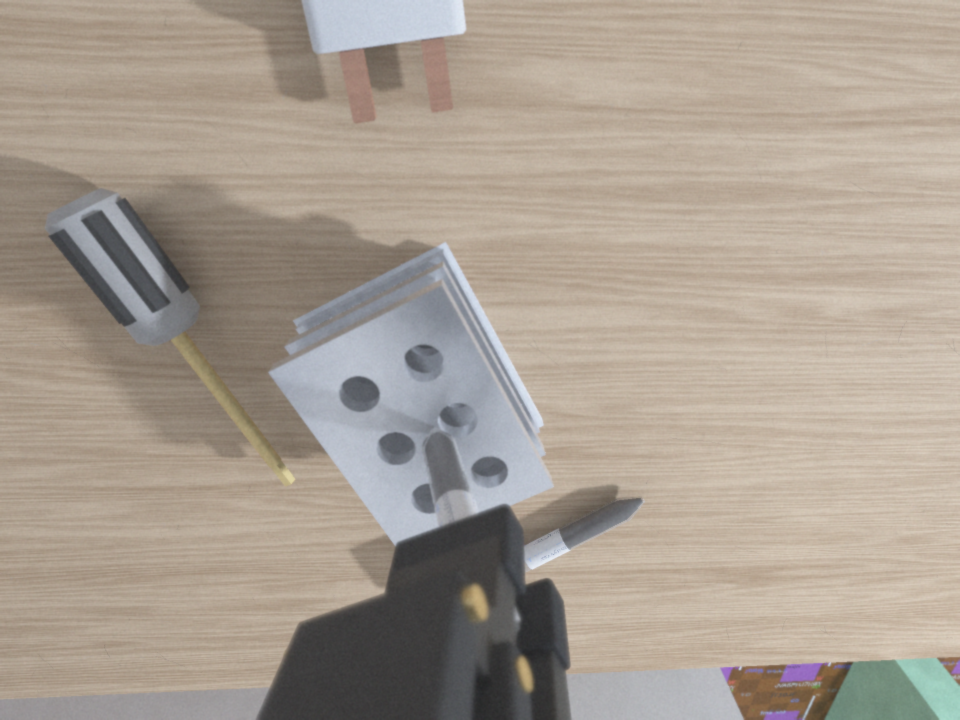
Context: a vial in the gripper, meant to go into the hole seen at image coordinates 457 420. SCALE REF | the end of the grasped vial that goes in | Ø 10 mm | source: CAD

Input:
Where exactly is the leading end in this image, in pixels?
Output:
(434, 431)
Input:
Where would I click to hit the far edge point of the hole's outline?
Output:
(457, 437)
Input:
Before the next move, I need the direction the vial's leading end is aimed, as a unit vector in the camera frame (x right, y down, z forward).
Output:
[-0.20, -0.39, 0.90]
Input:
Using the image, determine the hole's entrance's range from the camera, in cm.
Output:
18.3 cm
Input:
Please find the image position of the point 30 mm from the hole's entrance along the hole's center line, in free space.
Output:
(459, 479)
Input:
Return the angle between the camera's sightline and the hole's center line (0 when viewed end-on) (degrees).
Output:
30°
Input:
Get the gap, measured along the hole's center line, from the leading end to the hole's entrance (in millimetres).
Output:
0.3 mm
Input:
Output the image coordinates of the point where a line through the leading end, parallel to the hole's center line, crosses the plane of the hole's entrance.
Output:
(434, 430)
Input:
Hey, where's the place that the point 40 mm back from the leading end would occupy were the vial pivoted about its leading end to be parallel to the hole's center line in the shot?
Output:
(430, 517)
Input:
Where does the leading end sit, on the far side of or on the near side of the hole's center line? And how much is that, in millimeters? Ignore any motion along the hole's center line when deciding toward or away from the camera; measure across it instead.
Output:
far side, 3.6 mm
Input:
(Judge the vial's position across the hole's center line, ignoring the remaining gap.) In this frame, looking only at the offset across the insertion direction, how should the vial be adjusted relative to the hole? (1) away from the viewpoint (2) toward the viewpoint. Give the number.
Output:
2
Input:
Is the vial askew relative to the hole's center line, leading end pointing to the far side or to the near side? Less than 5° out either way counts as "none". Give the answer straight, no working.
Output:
none
